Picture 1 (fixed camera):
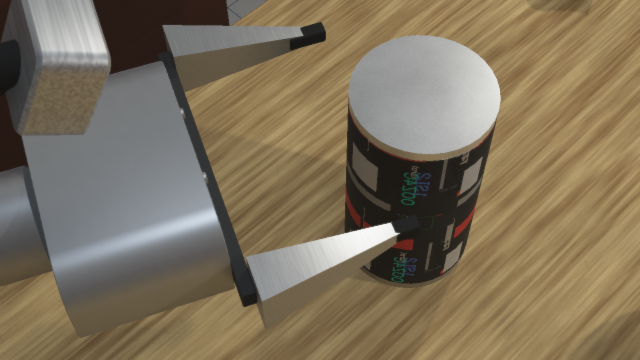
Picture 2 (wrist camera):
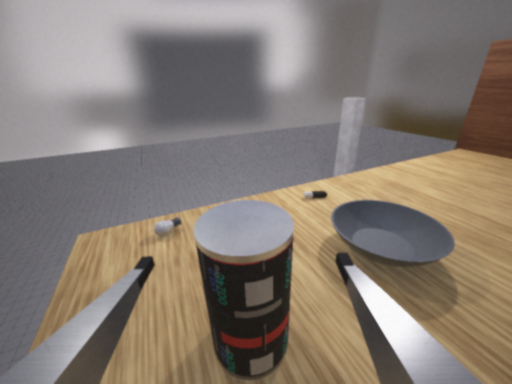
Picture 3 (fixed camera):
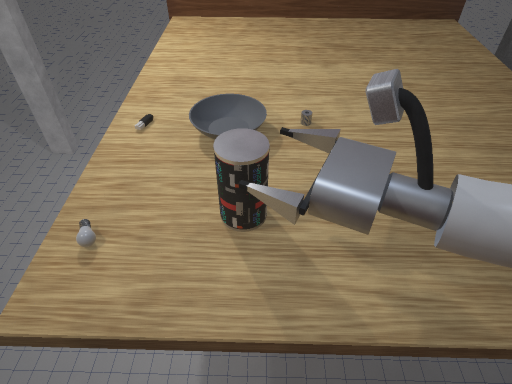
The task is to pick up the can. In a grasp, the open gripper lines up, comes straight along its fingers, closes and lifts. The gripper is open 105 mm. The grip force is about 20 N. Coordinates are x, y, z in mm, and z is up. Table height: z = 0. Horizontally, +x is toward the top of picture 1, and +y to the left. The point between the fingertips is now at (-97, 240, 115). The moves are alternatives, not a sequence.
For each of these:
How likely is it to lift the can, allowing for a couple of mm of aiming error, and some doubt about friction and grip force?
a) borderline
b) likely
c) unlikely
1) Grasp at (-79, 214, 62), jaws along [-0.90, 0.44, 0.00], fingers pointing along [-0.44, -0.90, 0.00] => b
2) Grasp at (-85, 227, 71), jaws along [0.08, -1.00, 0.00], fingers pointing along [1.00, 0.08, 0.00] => b
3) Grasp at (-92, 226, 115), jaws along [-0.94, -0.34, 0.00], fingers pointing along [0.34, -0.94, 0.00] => a
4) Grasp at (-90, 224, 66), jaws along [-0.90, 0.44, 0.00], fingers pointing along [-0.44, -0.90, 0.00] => b
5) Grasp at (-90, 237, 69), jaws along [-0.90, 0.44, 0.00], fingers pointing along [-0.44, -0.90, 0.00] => c
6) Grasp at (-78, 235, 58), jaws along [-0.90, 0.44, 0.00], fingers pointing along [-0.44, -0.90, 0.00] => c
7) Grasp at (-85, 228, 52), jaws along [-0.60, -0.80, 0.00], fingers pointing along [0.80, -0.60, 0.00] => b
